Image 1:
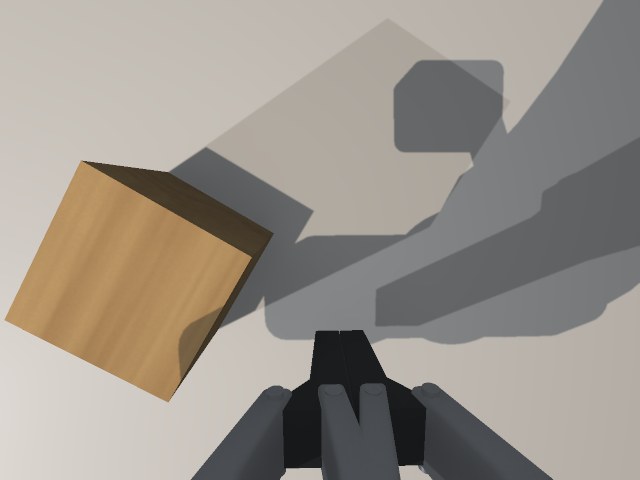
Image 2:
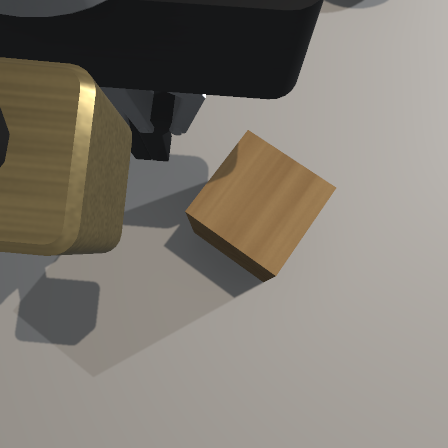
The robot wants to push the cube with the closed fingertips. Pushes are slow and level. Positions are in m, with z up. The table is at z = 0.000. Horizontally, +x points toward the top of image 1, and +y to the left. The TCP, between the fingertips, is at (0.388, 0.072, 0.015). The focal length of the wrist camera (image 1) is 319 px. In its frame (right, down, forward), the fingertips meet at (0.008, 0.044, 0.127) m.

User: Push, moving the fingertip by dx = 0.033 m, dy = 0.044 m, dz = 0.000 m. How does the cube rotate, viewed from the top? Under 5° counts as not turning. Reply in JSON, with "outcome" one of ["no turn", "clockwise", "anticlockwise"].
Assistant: {"outcome": "anticlockwise"}

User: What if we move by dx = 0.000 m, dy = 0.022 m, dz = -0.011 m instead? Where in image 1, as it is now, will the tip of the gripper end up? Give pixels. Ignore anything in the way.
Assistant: (285, 338)
